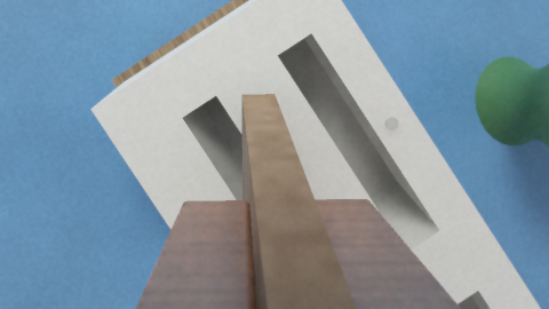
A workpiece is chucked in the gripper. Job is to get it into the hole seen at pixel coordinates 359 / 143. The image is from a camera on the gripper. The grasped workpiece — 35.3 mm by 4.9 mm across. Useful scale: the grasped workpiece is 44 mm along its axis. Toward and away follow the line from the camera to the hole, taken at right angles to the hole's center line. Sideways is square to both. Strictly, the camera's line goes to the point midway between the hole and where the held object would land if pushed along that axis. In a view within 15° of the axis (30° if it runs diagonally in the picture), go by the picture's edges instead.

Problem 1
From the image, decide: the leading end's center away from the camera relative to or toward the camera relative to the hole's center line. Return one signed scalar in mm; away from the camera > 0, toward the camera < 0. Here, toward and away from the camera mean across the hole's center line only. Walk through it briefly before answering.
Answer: Leading end at (258, 208), hole at (359, 143)
Gap along the axis ≈ 1.3 mm
Pushed straight in, it lands at (258, 203)
Its miss has a component of 17.4 px away from the camera
Scale that way ≈ 6.43 px/mm
Offset = 17.4 / 6.43 = 2.7 mm
Answer: 2.7

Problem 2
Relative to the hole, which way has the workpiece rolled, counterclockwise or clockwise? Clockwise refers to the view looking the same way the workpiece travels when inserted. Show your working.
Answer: Across its leading end, its midline runs from (242, 208) to (274, 207)
Matched to the hole, that would run from (245, 216) to (272, 199)
So it's rolled about 33° clockwise
Answer: Clockwise

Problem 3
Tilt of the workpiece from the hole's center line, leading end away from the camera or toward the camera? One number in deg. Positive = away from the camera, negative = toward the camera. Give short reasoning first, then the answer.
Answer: Leading end at (258, 208)
10 mm back along its center line: (264, 251)
If it were straight, that would be at (263, 247)
The difference has a component of 5.0 px away from the camera
At about 7.72 px/mm, that's 5.0 / 7.72 = 0.6 mm
Its tail end leans asin(0.6 / 10) = 3° that way, so its leading end points toward the camera
Answer: -3
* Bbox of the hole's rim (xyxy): [277, 33, 439, 252]
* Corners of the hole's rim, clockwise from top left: (277, 55), (311, 33), (439, 230), (406, 252)
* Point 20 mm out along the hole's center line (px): (413, 209)
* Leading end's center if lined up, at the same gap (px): (361, 146)
